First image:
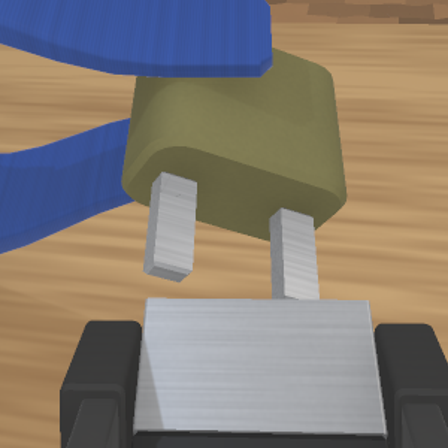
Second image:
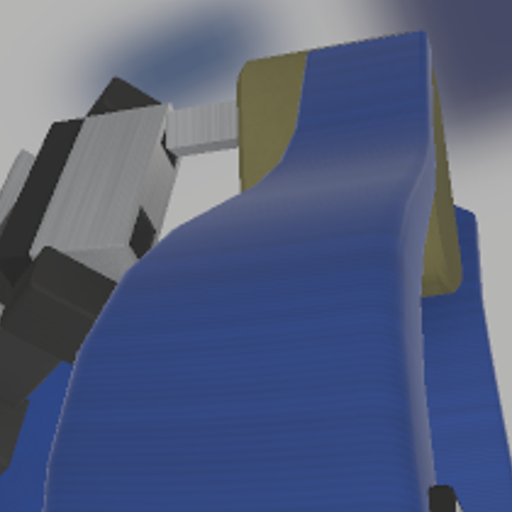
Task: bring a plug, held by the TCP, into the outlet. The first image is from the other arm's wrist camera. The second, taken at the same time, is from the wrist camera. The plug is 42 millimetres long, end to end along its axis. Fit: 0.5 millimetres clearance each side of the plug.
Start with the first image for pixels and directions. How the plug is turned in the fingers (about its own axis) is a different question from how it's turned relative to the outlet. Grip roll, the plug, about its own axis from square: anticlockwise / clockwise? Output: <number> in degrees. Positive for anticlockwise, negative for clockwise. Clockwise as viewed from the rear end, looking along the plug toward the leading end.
29
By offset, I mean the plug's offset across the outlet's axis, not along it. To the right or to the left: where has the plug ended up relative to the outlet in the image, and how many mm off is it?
To the left, 3.5 mm
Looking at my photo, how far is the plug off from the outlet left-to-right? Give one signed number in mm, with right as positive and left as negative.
-3.5 mm
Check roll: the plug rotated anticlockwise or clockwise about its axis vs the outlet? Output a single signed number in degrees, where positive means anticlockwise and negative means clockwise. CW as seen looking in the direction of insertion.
29
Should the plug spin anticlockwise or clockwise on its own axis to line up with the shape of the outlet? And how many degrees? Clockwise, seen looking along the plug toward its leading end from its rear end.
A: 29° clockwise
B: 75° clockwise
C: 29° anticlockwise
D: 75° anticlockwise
A
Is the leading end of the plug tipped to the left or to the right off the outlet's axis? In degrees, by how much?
0°
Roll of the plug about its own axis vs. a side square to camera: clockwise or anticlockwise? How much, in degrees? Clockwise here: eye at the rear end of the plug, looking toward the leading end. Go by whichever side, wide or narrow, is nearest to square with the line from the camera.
27° anticlockwise
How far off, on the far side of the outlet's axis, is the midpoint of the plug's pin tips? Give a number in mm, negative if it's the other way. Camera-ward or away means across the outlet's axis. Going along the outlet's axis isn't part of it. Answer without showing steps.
-0.3
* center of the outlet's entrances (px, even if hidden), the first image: [256, 311]
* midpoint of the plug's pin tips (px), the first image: [233, 291]
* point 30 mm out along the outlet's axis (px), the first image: [253, 137]
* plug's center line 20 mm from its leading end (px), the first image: [234, 172]
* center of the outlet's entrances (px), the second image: [158, 186]
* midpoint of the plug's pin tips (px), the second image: [170, 201]
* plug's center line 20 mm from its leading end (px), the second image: [293, 184]
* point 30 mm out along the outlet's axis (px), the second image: [341, 158]
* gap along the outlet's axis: 2.7 mm
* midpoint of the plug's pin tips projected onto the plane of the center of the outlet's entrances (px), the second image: [154, 203]
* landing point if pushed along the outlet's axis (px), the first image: [233, 310]
